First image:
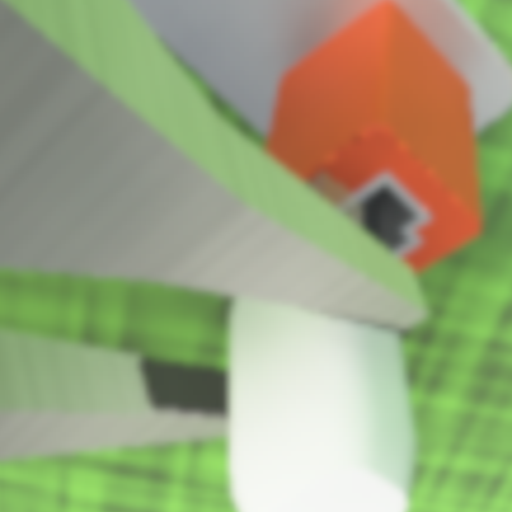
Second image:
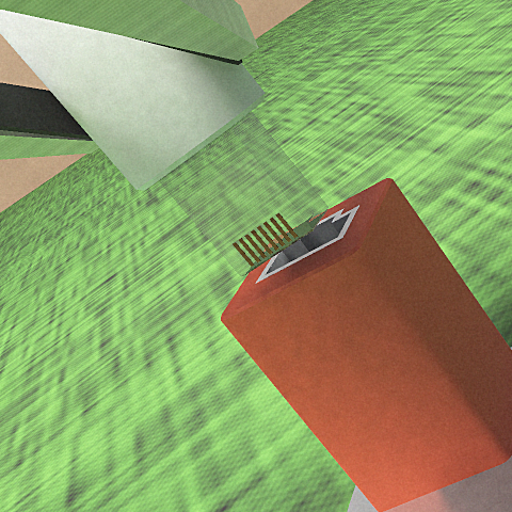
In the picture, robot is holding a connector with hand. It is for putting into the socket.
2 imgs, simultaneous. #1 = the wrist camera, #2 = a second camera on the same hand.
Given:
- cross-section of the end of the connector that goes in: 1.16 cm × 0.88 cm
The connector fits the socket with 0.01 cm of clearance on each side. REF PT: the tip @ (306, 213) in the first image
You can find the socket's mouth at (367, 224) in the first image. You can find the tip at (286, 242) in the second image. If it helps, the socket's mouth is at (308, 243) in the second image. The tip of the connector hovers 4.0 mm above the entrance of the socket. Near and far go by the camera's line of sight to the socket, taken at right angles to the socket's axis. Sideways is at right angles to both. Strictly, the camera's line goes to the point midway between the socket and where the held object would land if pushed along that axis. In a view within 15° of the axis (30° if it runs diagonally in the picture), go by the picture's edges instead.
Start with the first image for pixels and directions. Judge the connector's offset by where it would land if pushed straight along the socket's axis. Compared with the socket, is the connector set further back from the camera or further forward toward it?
Further forward
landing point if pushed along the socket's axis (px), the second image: (305, 268)
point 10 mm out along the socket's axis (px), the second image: (262, 183)
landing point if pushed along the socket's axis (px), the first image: (308, 194)
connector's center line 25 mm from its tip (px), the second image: (147, 75)

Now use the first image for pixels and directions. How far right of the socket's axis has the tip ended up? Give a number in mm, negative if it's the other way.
-7.7

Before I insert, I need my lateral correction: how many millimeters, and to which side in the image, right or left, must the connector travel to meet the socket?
7.7 mm, right
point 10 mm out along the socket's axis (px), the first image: (365, 274)
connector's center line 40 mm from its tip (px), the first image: (322, 463)

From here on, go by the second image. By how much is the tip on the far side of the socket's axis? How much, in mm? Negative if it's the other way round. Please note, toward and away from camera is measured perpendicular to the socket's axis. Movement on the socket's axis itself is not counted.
-8.5

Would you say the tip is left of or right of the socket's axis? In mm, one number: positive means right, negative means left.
-2.1

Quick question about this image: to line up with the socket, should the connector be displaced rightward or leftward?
It should be displaced rightward.
